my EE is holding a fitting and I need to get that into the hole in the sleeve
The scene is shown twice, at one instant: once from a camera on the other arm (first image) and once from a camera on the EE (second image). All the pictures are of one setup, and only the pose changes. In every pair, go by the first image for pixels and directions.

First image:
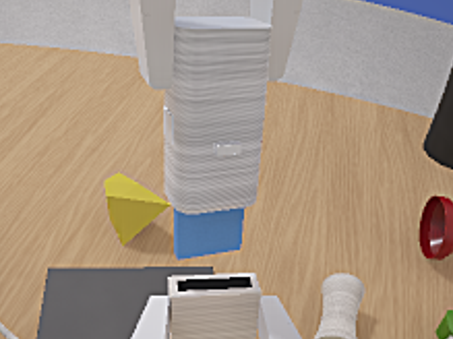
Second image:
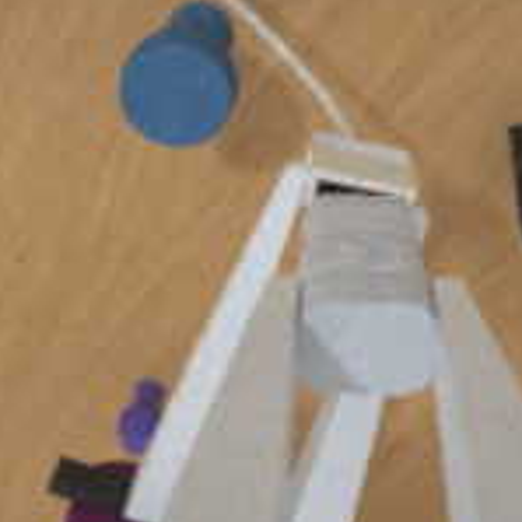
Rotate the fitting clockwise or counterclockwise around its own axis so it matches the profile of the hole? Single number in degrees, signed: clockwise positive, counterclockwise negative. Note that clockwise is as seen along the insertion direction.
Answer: 12
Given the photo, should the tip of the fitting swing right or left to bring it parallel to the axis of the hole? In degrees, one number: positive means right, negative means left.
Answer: 0
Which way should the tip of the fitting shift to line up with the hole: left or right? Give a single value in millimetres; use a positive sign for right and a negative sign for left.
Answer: 2.8
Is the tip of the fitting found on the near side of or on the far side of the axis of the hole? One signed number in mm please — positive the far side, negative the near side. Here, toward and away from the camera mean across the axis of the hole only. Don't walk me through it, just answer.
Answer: 2.7
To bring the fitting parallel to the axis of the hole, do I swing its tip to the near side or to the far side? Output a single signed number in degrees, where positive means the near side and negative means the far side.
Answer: 0
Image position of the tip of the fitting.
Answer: [207, 252]
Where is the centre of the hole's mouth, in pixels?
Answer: [214, 283]
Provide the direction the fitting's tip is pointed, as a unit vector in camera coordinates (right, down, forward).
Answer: [-0.03, 0.82, 0.57]

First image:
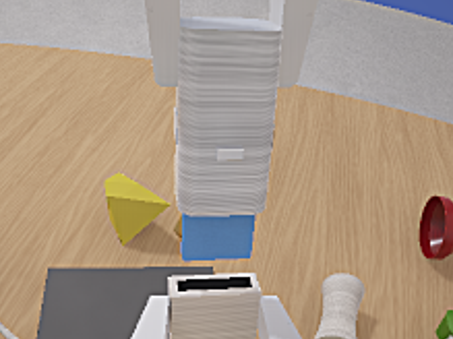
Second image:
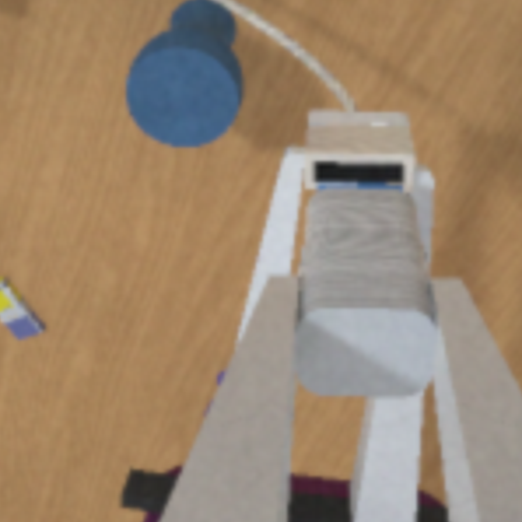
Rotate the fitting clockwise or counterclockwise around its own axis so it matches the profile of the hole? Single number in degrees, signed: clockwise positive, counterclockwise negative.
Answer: 0
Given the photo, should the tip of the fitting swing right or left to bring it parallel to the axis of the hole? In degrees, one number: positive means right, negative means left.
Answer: 0
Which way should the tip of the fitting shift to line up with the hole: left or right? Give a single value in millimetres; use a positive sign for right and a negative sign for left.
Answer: 0.0
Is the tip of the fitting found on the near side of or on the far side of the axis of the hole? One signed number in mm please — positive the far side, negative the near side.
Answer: 0.0
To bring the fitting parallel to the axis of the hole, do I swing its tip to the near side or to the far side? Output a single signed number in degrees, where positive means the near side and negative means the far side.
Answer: 0
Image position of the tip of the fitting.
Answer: [216, 256]
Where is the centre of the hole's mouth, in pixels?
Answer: [214, 283]
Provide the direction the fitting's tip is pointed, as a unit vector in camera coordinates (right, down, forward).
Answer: [-0.03, 0.82, 0.57]

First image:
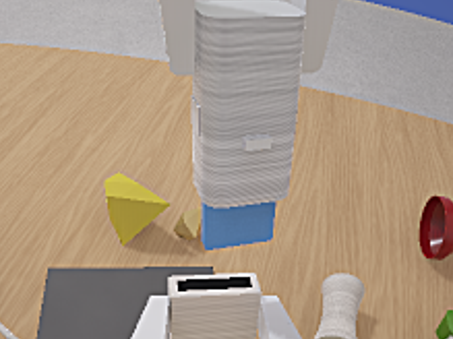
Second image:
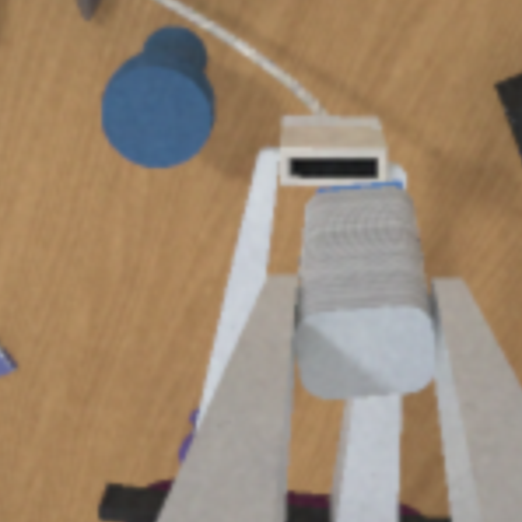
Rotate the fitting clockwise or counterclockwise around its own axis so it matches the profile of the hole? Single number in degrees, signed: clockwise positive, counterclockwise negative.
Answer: 7
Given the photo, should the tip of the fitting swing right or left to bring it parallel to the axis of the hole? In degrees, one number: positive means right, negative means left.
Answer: -1
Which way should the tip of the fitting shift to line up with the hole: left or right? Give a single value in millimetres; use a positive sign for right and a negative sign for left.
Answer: -6.2
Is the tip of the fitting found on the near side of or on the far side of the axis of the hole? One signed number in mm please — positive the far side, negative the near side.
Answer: 0.8
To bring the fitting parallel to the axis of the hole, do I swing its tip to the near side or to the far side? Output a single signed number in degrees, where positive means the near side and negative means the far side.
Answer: 5
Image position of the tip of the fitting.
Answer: [237, 242]
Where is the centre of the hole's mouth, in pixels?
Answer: [214, 283]
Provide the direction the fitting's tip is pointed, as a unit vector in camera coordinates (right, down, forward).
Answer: [0.00, 0.77, 0.64]

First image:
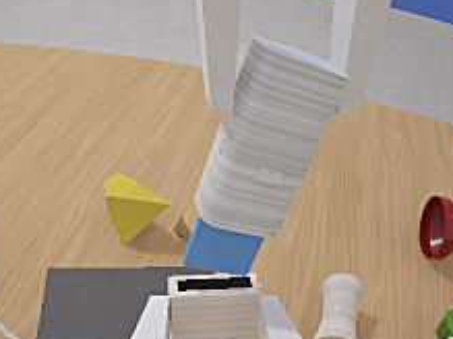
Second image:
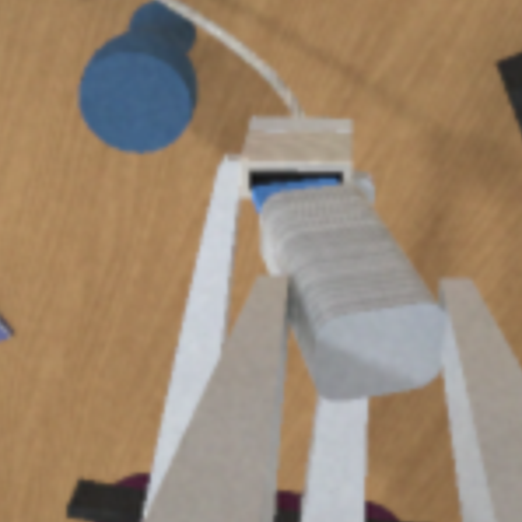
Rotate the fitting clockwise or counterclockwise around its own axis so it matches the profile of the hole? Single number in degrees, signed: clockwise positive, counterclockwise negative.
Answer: 1
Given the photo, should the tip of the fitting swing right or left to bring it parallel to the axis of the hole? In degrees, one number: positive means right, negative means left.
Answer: 16
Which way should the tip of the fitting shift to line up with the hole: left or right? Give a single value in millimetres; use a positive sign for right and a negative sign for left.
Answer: 0.3
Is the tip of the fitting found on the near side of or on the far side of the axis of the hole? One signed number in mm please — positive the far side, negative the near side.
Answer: 0.6
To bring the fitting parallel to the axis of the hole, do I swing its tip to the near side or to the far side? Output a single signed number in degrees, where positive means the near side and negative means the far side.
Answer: -2
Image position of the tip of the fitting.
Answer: [214, 268]
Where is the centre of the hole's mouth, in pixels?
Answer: [214, 283]
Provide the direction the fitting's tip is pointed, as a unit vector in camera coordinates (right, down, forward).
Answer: [-0.31, 0.79, 0.53]

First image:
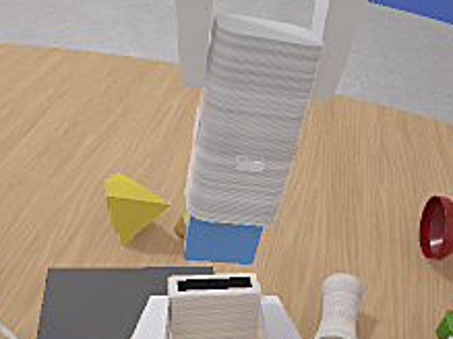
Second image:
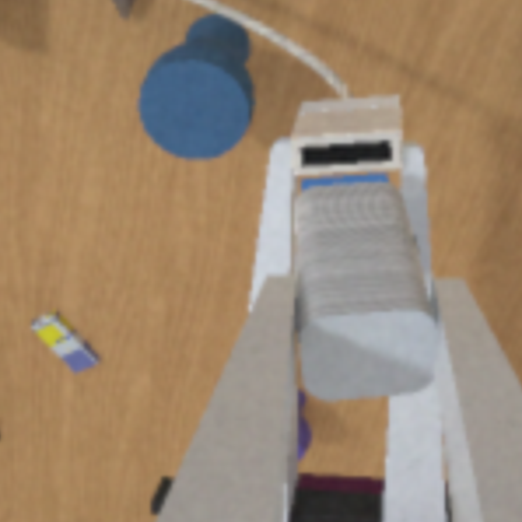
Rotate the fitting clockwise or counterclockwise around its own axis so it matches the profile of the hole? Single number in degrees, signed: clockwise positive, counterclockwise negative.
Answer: -2
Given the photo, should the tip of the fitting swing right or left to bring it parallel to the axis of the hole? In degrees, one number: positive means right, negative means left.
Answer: 7
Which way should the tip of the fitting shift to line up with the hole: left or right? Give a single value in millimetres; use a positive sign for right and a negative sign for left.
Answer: -0.5
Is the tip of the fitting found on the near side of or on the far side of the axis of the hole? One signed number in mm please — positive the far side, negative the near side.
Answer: -3.0
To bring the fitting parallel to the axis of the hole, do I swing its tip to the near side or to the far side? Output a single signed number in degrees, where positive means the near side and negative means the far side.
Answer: 4
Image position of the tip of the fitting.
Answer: [217, 259]
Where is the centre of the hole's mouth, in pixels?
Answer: [214, 283]
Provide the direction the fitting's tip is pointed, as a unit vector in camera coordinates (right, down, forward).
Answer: [-0.15, 0.77, 0.62]
